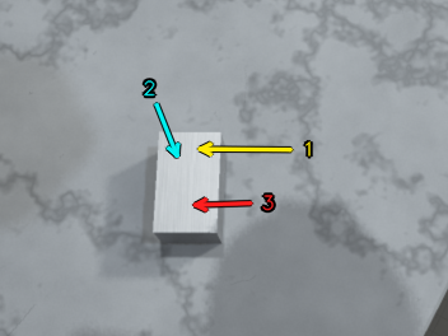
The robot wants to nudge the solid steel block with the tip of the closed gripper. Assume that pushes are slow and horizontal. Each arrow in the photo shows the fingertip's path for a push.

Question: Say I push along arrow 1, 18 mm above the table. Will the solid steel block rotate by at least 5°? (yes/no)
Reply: yes
